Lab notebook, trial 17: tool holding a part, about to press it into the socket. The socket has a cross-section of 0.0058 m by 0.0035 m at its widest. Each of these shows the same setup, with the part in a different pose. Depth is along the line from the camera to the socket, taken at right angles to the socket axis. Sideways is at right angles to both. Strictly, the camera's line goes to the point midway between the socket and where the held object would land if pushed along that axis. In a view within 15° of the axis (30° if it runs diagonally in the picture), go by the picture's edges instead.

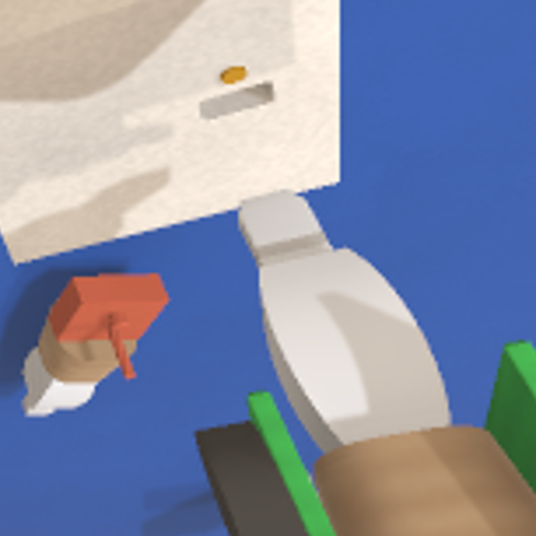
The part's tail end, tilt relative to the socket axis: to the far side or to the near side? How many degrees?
0.0°
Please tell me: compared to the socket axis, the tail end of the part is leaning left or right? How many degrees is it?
0.0°
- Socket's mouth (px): (235, 103)

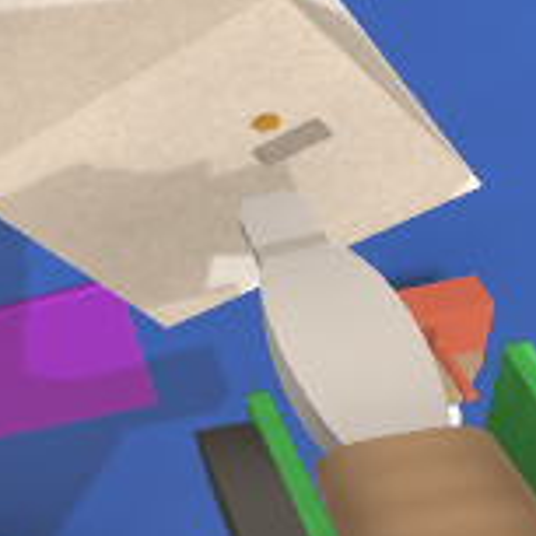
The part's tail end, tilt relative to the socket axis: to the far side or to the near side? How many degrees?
Far side, 5.1°
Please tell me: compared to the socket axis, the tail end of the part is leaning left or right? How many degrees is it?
Left, 2.2°
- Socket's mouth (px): (292, 144)

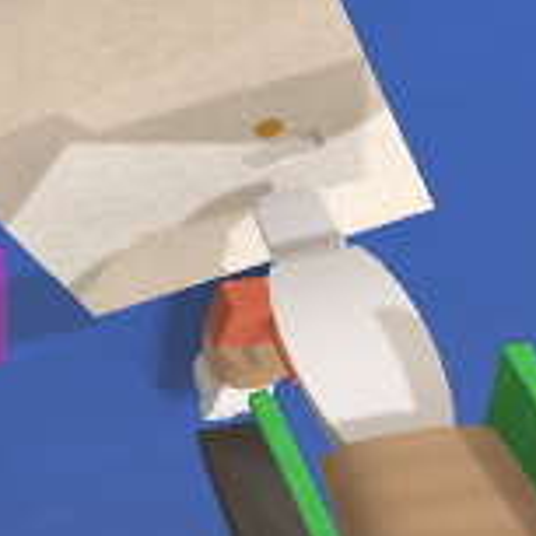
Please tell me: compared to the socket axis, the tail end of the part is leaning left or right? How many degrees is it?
Left, 1.9°
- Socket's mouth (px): (282, 152)

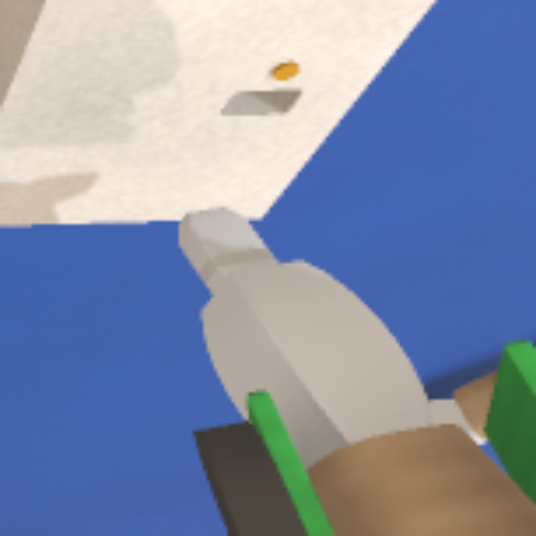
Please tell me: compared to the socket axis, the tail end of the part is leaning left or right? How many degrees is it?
Right, 9.3°
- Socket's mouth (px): (260, 104)

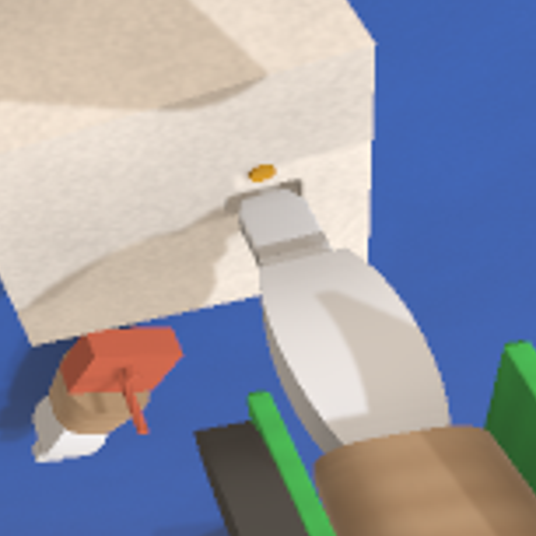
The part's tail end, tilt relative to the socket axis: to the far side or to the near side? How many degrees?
0.0°
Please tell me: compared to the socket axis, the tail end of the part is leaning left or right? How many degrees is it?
0.0°
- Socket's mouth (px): (263, 198)

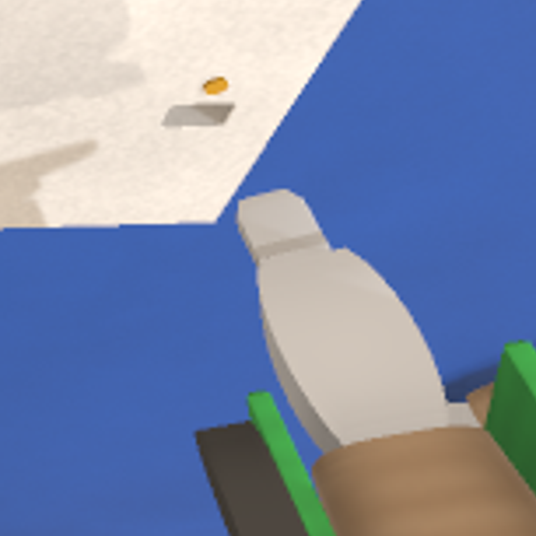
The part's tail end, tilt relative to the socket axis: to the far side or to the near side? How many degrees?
Far side, 1.9°
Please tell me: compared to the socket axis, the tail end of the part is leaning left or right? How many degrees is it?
Right, 1.8°
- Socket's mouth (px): (197, 116)

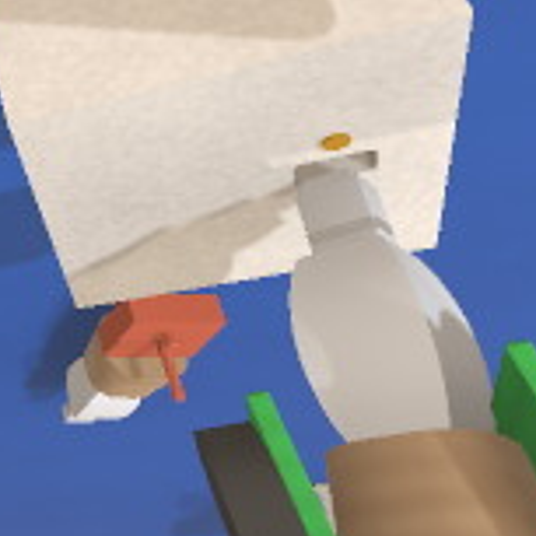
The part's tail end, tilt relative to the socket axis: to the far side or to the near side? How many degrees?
Far side, 0.8°
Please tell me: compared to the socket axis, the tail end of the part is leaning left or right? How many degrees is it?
Left, 5.0°
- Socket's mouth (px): (334, 168)

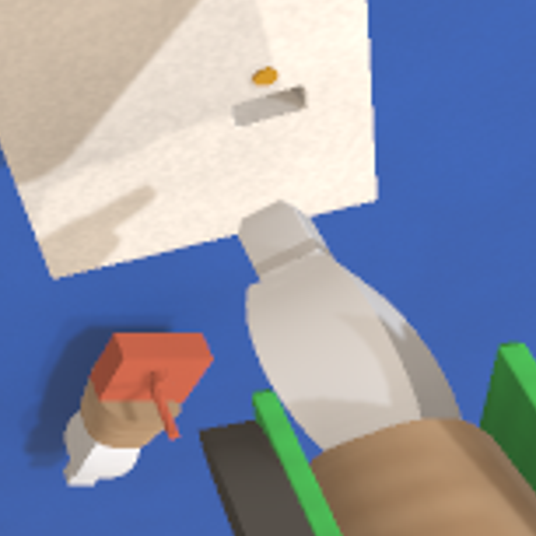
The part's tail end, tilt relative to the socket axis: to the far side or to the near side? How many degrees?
0.0°
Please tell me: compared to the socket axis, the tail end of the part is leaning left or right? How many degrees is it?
0.0°
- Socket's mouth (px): (269, 107)
